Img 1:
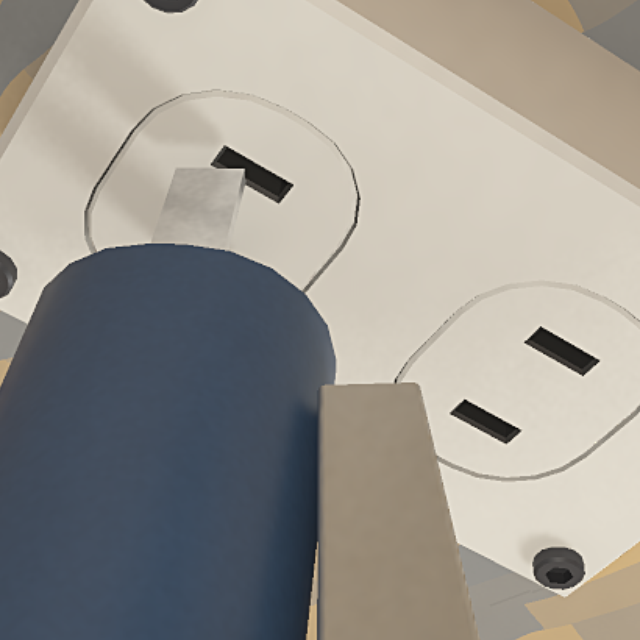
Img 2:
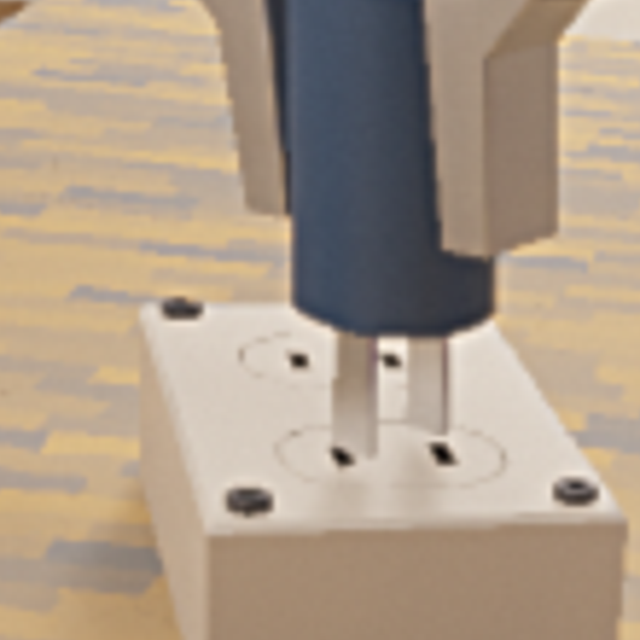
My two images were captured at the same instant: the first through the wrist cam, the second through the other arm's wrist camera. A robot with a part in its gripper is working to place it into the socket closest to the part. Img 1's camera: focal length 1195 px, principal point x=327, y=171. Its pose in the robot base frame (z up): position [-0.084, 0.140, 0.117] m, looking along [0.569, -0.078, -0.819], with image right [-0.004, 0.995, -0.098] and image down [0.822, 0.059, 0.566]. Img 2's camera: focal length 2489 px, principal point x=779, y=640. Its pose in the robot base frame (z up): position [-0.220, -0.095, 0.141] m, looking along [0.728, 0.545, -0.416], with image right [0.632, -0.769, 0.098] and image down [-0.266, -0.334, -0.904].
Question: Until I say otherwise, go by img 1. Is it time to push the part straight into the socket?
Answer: Not yet. Roll the part 35° clockwise, as seen from its back end. Then push it straight in.
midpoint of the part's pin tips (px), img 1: x=217, y=228
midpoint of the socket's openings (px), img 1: x=218, y=218
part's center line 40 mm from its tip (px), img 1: x=122, y=584
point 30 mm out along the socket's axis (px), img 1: x=150, y=457
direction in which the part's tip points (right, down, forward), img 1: [0.08, -0.56, 0.83]
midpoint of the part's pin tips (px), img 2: x=391, y=442
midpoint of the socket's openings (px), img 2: x=392, y=454
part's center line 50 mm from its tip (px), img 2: x=397, y=43
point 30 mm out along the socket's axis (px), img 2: x=401, y=223
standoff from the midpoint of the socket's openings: 1.7 mm
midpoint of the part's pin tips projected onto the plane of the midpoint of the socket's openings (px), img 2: x=391, y=454
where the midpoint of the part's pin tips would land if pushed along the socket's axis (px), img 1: x=220, y=217

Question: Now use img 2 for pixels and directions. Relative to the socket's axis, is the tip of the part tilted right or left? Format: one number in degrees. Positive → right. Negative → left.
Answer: 1
